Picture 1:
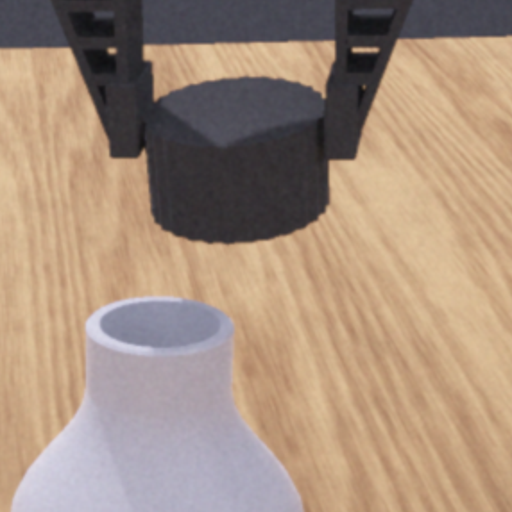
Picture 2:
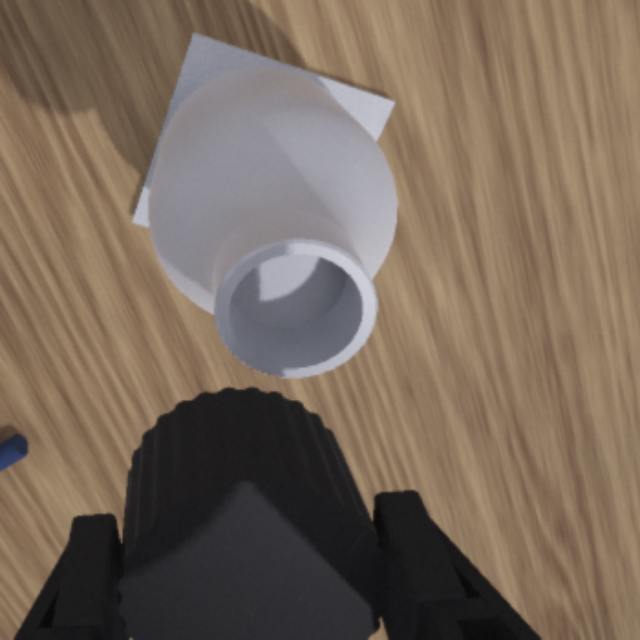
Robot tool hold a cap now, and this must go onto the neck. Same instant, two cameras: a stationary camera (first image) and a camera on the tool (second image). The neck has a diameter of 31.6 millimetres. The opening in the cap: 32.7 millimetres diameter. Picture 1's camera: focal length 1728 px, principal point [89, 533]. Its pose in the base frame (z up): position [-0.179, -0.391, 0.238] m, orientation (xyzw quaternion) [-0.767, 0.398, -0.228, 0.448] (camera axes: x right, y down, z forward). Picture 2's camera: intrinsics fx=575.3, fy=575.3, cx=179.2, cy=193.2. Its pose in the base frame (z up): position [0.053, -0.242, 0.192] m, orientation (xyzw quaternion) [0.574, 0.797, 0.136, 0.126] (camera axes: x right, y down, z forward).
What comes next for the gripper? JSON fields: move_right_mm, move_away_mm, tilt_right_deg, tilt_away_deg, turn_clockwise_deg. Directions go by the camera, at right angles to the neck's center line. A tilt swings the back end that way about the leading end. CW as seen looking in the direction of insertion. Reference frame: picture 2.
{"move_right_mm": 15.1, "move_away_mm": -20.1, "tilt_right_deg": -5, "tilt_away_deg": 6, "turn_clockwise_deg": 0}

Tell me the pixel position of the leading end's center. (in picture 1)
[240, 204]

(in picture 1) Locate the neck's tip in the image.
[159, 323]

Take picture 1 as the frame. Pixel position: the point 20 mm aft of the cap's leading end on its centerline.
[234, 116]

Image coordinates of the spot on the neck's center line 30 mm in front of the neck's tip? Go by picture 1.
[161, 187]

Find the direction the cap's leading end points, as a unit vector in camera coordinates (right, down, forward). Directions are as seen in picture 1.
[0.10, 0.81, 0.57]

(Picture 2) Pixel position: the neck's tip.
[295, 313]

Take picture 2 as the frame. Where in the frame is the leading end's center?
[236, 483]

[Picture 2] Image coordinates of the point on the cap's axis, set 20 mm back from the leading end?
[253, 586]

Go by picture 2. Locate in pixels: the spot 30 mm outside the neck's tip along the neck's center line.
[325, 428]

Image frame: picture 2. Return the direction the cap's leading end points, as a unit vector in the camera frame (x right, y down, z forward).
[-0.02, -0.25, 0.97]

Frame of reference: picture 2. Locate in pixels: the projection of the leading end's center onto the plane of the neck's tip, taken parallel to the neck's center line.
[232, 403]

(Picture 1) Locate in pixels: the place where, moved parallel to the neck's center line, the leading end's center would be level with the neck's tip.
[236, 291]

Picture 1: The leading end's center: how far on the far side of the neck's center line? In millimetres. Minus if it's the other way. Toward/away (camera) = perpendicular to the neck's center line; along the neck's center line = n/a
19.0

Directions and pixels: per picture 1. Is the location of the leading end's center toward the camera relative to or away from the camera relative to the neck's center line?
Away

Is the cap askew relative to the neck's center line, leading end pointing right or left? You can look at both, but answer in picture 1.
Right

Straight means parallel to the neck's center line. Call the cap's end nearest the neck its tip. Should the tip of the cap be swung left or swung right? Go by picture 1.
It should be swung left.
